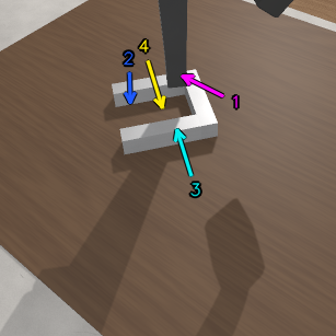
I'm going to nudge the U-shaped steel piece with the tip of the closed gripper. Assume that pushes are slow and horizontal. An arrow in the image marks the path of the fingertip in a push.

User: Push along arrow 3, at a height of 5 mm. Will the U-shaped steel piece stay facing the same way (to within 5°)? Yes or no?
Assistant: Yes
